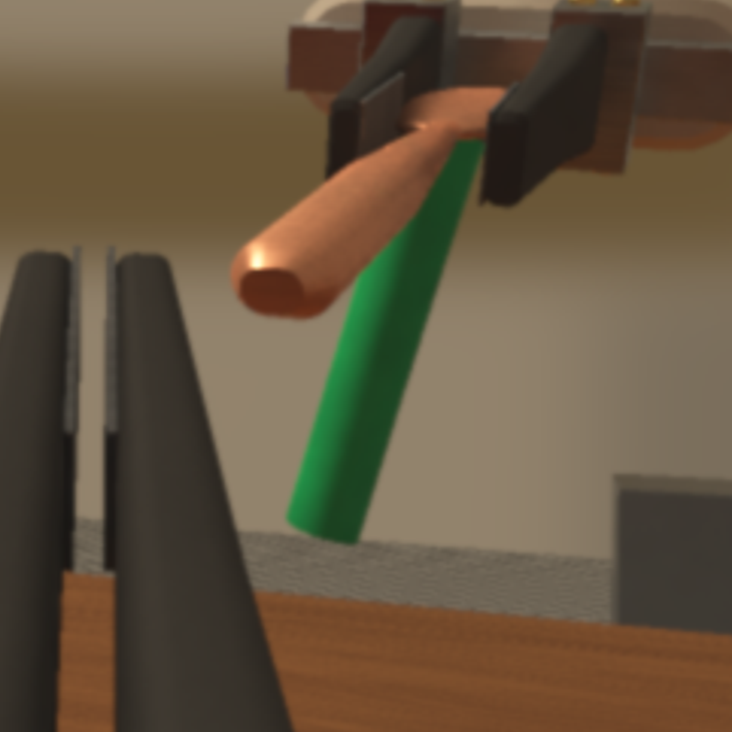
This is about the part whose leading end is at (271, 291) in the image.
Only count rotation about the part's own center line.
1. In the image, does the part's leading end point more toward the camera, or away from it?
Toward
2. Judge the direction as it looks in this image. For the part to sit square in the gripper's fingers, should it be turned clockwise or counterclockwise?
Clockwise
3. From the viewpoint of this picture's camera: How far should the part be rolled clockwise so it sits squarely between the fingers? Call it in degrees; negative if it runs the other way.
3
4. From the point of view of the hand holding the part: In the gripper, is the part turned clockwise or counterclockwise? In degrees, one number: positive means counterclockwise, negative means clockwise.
-3
